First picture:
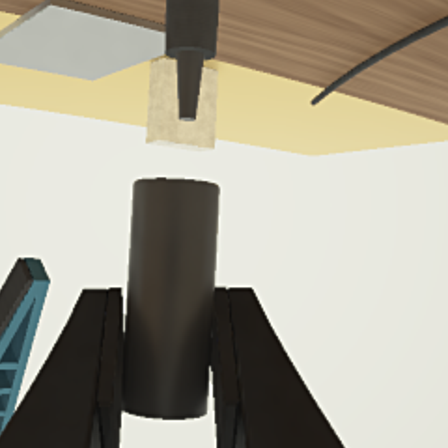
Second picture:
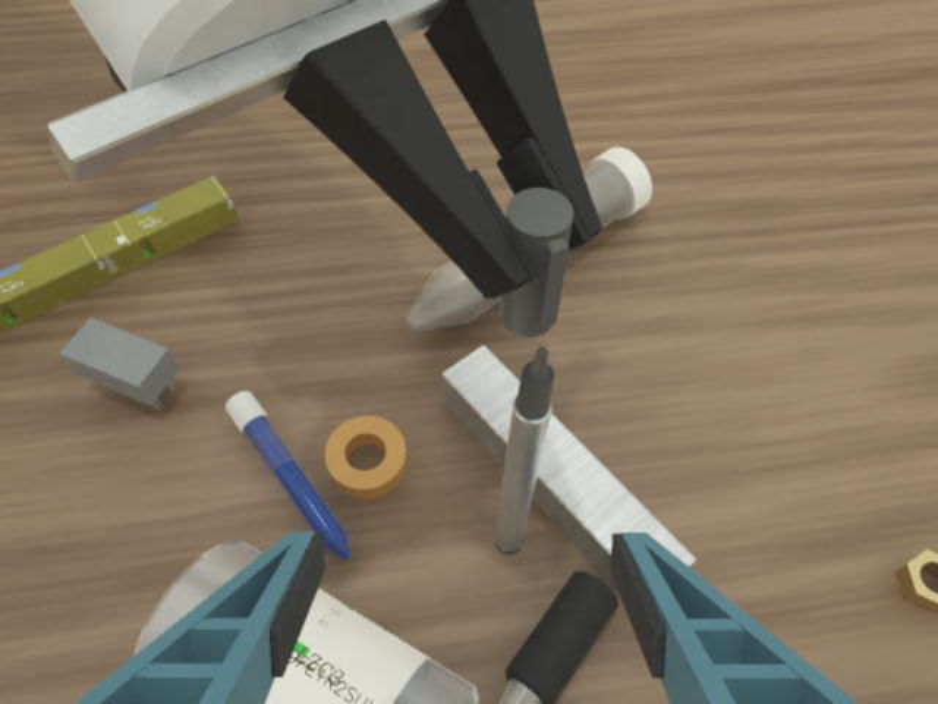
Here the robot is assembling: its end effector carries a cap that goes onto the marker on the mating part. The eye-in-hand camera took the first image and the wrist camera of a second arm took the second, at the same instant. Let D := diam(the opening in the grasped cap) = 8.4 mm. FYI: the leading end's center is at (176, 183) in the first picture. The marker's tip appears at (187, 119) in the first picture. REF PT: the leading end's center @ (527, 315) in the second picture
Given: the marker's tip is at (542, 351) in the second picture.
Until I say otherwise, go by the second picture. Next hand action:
Move the cap 4.0 mm to the right and 1.8 mm toward the viewer. Then guide it straight on.
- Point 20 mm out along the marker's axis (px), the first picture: (179, 268)
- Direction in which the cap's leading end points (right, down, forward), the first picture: [0.06, -0.99, 0.09]
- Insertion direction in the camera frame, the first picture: [0.06, -1.00, 0.07]
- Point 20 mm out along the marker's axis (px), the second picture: (552, 292)
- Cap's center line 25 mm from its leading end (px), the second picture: (538, 228)
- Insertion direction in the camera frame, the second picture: [-0.02, 0.54, 0.84]
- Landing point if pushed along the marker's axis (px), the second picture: (524, 340)
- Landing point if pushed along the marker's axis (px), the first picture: (180, 112)
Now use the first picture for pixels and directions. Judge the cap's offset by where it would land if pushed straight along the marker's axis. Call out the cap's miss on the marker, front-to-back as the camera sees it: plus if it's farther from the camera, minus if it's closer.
-4.3 mm
